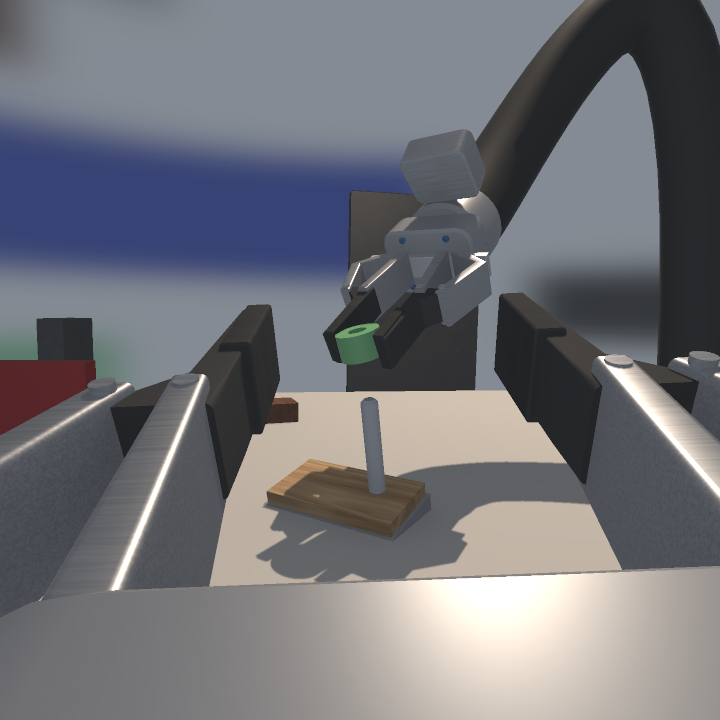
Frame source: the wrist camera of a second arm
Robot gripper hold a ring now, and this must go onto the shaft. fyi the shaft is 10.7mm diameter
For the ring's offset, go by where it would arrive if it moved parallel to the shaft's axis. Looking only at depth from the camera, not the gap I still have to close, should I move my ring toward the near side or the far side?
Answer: Toward the near side.

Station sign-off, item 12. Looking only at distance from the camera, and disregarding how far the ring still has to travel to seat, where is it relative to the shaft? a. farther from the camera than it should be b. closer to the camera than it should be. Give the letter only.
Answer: a

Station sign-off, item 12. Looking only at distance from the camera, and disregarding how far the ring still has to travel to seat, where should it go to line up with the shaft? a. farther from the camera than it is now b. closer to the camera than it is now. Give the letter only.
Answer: b

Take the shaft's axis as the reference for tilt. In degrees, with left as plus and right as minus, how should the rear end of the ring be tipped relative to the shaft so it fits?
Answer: -8.8°

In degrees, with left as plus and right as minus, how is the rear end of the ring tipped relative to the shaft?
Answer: +8.8°
